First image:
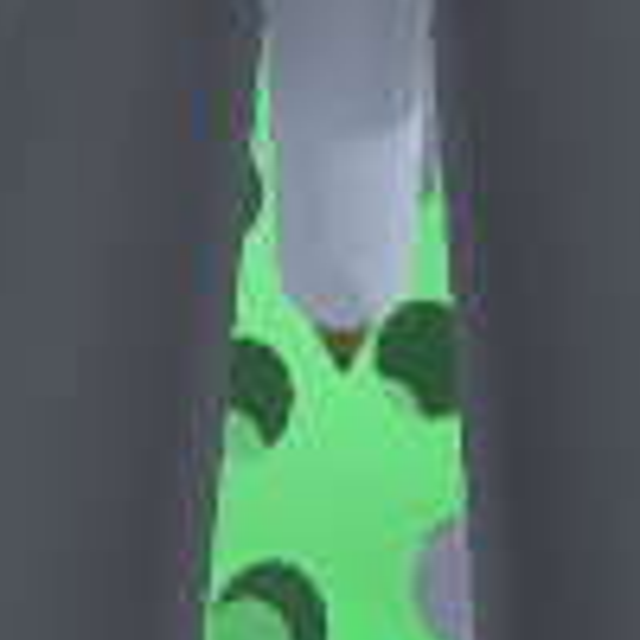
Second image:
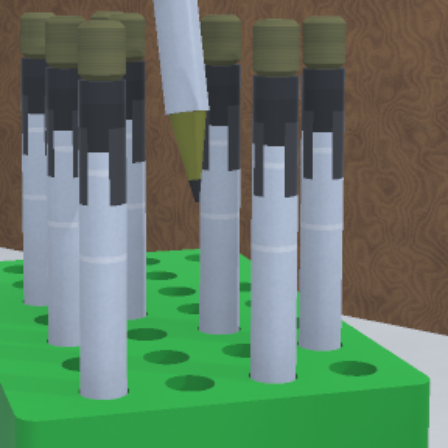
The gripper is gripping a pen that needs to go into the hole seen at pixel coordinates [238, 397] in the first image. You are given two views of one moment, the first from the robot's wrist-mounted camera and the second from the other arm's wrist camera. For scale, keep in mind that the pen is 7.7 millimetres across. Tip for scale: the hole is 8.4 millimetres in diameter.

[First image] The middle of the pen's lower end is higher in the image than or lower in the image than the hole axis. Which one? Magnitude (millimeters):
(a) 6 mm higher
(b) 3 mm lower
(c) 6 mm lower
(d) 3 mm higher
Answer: b

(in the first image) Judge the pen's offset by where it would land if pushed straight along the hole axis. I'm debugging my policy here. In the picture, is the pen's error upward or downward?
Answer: Downward
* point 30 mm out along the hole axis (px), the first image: (262, 313)
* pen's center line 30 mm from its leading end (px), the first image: (346, 134)
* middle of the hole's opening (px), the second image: (166, 357)
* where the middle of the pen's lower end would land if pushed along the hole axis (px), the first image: (306, 438)

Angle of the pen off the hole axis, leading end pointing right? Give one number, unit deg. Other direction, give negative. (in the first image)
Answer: +5

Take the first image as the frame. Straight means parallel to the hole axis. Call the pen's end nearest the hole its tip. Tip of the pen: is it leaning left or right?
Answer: Right.

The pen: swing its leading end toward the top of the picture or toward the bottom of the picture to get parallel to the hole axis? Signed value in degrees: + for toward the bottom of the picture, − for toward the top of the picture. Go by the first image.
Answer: -11

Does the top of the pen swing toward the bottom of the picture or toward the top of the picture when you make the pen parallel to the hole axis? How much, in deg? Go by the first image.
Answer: down, 11°
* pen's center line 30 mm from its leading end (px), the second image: (178, 32)
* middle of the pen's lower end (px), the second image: (197, 202)
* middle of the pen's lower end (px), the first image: (343, 366)
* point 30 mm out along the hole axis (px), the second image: (166, 191)

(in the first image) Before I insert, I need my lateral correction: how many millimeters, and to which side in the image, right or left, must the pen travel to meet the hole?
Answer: 5 mm, left
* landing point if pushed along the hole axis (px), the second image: (196, 360)
